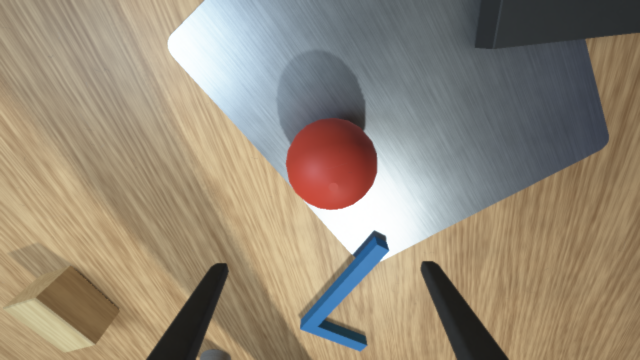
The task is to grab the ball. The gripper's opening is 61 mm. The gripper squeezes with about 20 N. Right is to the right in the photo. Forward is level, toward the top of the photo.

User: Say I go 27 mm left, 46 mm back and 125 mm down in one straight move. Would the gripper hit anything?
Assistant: Yes
